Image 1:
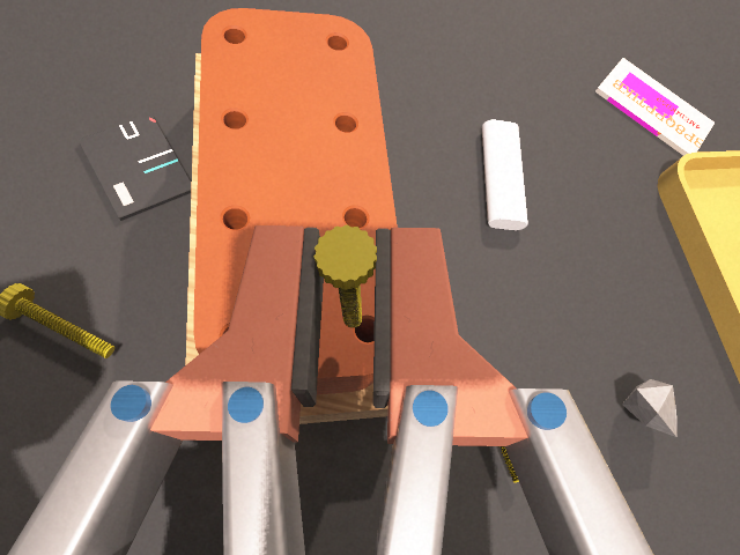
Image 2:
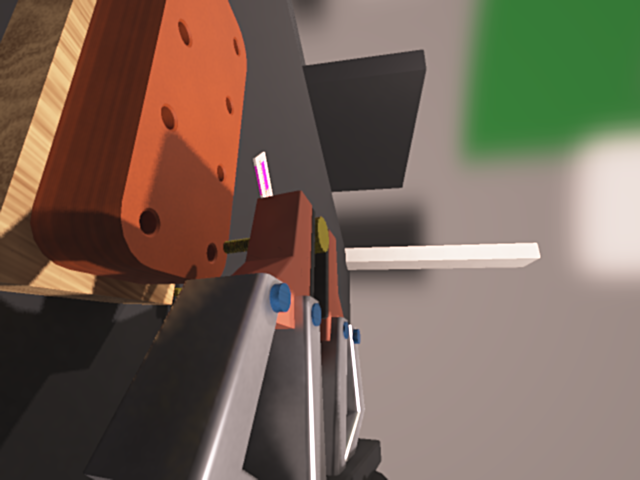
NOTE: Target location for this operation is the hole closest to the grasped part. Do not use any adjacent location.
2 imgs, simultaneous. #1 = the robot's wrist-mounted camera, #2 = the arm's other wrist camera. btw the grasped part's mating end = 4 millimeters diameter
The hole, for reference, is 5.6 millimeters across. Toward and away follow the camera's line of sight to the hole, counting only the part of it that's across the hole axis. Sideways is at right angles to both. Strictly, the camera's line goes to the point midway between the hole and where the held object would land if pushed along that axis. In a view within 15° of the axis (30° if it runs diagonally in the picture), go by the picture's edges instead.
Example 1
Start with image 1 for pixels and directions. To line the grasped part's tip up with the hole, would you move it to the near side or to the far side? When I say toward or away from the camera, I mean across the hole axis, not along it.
far side

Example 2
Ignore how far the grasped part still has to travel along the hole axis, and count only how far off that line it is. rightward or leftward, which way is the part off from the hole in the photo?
leftward

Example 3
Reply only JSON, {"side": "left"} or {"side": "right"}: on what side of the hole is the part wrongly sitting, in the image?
{"side": "left"}

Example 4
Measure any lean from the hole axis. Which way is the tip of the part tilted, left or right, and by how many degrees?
Right, 10 degrees
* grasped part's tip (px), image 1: (352,319)
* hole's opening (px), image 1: (367,329)
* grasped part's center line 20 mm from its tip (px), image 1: (348,281)
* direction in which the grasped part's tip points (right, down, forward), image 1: [0.00, 0.41, 0.91]
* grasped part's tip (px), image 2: (226,247)
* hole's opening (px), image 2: (212,253)
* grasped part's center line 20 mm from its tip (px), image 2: (286,239)
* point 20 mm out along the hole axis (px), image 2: (272,251)
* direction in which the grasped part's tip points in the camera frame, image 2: [-0.94, 0.12, 0.32]
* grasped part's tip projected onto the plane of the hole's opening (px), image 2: (205,248)
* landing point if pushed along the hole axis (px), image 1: (348,328)
